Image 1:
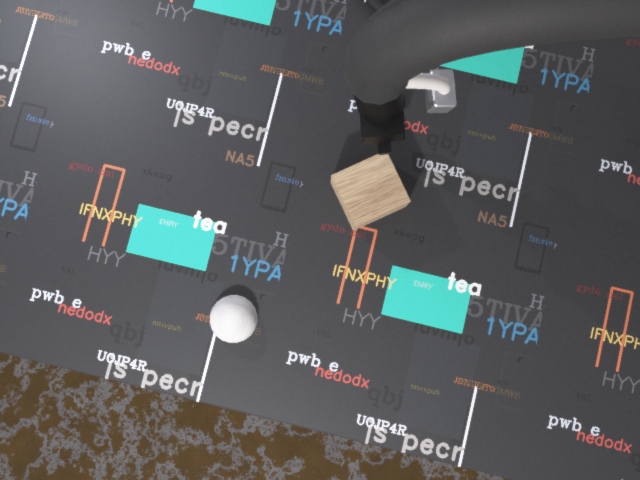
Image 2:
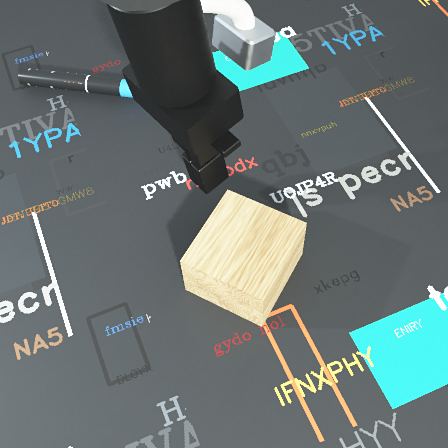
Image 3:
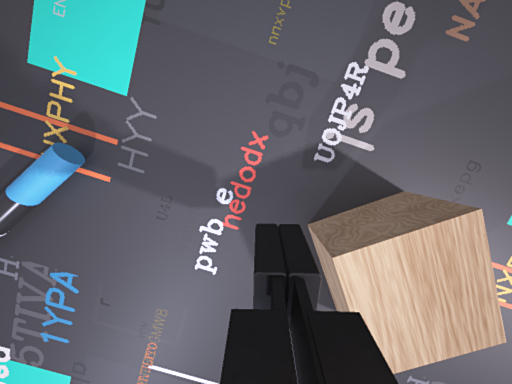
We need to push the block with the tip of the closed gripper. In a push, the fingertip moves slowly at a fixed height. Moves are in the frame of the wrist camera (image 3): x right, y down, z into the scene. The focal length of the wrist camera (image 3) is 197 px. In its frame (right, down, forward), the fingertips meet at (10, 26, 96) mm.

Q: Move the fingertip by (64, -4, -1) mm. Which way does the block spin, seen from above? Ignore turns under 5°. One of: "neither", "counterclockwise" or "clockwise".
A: clockwise

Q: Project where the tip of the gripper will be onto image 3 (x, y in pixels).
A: (409, 238)

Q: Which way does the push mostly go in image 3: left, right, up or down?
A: right

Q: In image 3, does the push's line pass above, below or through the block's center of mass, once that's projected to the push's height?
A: Above it
